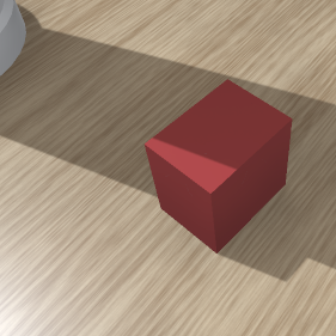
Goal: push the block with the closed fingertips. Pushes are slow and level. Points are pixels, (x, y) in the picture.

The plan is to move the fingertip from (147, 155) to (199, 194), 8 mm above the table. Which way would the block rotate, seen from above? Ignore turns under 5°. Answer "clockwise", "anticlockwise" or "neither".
anticlockwise
